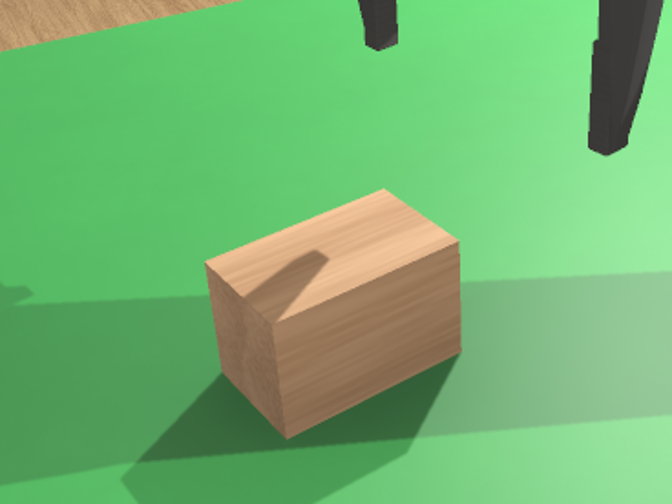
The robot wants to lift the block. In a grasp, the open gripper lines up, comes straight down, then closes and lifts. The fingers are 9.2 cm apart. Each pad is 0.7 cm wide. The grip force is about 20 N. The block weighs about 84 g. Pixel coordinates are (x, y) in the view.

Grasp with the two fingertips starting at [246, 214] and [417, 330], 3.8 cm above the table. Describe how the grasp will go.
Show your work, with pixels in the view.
Way in: clear.
The fingers overlap it by 0.8 cm from their tips.
Width at the pads: 4.2 cm
Once gripped, the pads press on it about 5° from head-on.
Weight: about 84 g
Center of mass: [337, 308], 0.1 cm horizontally from the middle of where it's gripped
The pads can hold that.
Answer: It's held firmly, and lifts cleanly.
